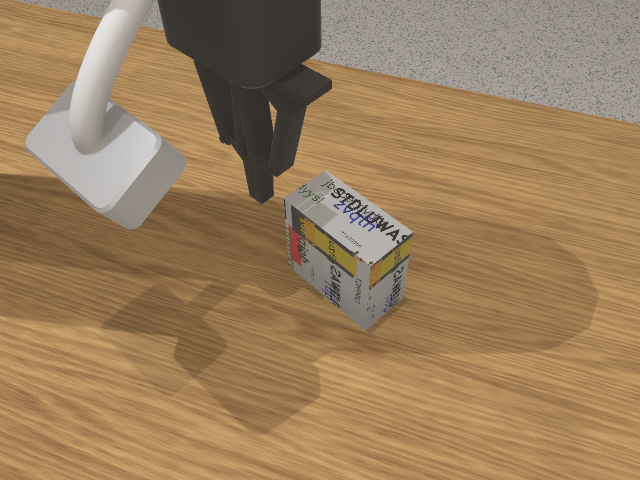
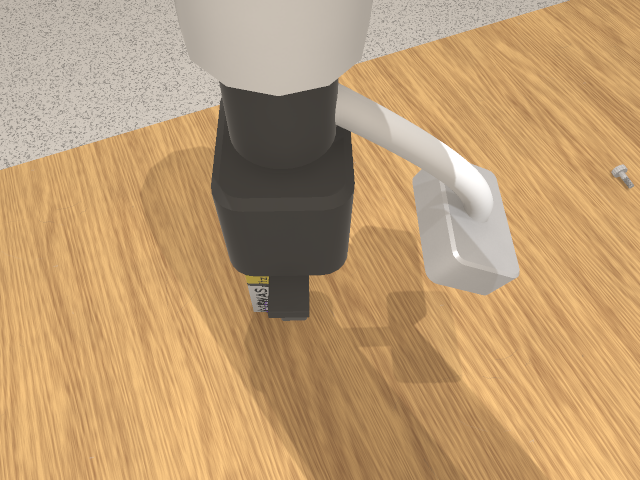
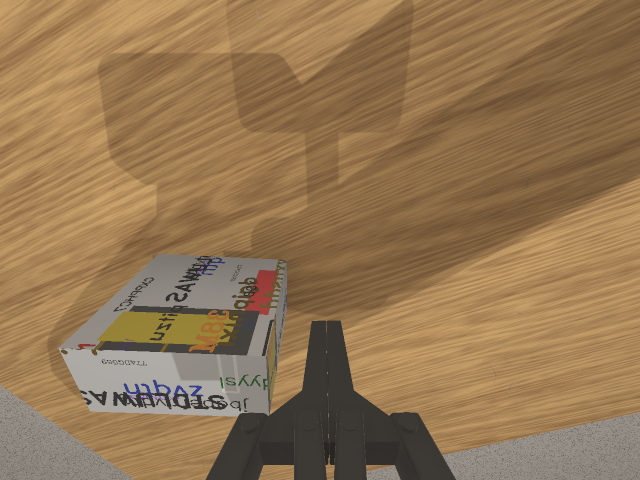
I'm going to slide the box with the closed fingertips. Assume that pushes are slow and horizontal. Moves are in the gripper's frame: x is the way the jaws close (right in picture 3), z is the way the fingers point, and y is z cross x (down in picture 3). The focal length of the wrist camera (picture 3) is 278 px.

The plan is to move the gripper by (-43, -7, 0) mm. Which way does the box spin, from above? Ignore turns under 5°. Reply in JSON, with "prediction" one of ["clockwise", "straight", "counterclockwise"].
{"prediction": "counterclockwise"}

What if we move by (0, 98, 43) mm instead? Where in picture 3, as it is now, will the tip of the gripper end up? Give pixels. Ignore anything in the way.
(325, 391)

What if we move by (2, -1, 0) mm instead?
(330, 329)

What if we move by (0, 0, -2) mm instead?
(326, 335)

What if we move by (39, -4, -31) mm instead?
(465, 400)

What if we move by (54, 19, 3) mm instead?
(452, 358)

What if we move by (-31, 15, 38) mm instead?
(267, 300)

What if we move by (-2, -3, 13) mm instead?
(321, 303)
